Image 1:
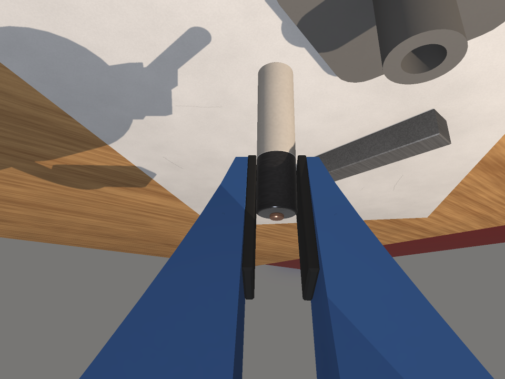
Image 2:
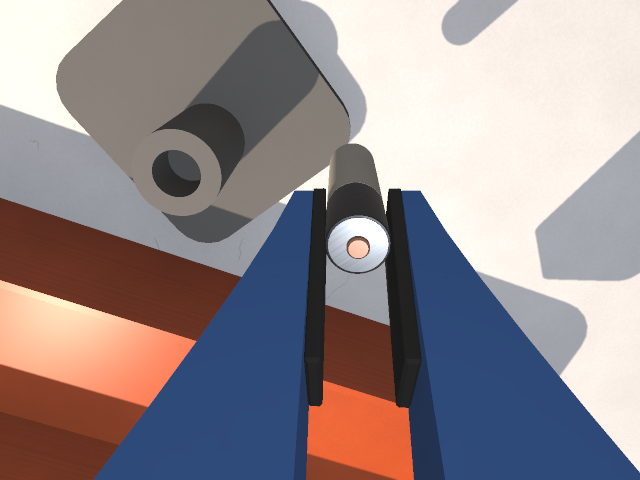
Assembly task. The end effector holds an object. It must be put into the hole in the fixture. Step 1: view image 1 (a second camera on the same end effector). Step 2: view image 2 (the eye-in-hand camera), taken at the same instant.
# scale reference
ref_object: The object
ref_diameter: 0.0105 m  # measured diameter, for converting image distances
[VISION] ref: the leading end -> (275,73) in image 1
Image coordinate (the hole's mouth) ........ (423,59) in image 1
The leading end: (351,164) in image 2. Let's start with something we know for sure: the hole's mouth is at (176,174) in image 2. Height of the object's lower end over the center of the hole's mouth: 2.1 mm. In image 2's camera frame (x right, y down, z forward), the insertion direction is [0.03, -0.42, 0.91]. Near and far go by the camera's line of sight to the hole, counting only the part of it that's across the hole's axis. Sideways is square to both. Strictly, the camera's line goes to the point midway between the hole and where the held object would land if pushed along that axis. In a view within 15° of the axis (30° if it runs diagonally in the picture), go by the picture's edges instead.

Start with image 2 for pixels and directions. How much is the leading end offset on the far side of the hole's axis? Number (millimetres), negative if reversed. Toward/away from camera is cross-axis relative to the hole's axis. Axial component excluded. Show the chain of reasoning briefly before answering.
Image 2: leading end at (351,164), hole at (176,174)
Image 1: leading end at (275,73), hole at (423,59)
Let g be the gap along the axis, d the offset away from image 2's camera, and s the offset to the right in image 2
s ≈ 36.7 mm
In image 2 it looks -29.2 mm out along the axis: 0.42 g + 0.85 d - 0.31 s = -29.2
In image 1 it looks -9.9 mm out along the axis: 0.79 g - 0.33 d - 0.51 s = -9.9
Solving: g = 2.0 mm, d = -22.0 mm
Answer: -22.0
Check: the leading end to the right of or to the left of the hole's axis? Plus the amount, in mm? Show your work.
Leading end at (351,164), hole at (176,174)
Gap along the axis ≈ 2.1 mm
Pushed straight in, it lands at (351,162)
Its miss has a component of 154.0 px right
Scale that way ≈ 4.19 px/mm
Offset = 154.0 / 4.19 = 36.8 mm
Answer: Right, 36.8 mm
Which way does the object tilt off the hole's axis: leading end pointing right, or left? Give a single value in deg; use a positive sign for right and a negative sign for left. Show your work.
Leading end at (351,164)
30 mm back along its center line: (355,212)
If it were straight, that would be at (355,212)
The difference has a component of 0.0 px right
At about 5.4 px/mm, that's 0.0 / 5.4 = 0.0 mm
Its tail end leans asin(0.0 / 30) = 0° that way
Answer: 0
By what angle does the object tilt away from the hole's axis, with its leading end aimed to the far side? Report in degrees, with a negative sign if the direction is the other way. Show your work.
If it were straight, the object would be seen about 17° from end-on
It's seen about 17° from end-on
Its tail end leans 17 - 17 = 0°
Answer: 0
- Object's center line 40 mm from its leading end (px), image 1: (276,199)
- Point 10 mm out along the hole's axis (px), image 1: (429,88)
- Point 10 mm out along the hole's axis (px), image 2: (163,187)
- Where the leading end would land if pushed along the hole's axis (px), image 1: (275,67)
